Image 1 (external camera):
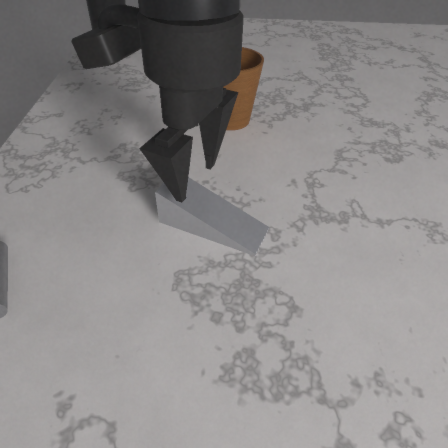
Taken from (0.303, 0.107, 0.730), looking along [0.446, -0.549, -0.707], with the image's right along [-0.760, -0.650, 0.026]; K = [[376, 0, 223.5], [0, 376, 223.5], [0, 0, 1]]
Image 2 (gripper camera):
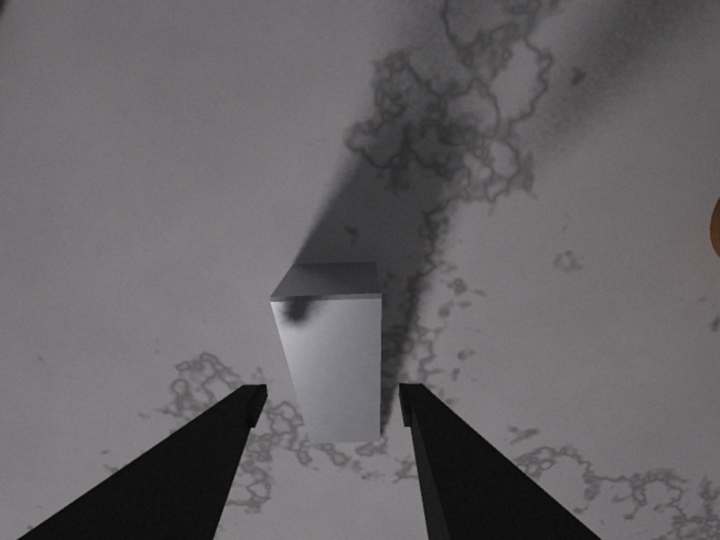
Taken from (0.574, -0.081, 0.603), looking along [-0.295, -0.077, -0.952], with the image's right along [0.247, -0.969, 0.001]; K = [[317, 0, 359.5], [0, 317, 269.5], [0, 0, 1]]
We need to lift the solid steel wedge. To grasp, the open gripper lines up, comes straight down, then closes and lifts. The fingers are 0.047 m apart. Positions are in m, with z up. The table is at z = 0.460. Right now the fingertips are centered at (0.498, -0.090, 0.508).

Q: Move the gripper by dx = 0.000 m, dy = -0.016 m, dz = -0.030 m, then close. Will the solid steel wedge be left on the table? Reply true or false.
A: true

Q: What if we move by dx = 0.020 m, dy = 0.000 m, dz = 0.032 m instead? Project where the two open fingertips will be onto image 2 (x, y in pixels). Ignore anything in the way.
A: (244, 410) and (437, 409)

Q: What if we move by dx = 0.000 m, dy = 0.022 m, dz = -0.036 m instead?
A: (242, 327) and (344, 326)
